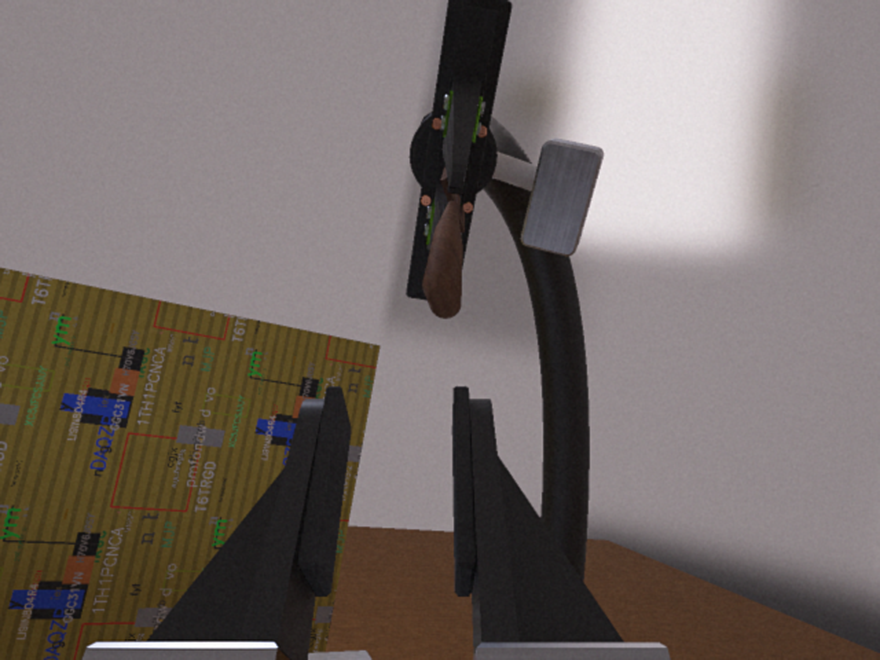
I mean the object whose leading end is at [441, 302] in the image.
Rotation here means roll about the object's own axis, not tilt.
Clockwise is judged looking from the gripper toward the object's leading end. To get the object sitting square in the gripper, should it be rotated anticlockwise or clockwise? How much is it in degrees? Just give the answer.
anticlockwise, 29°
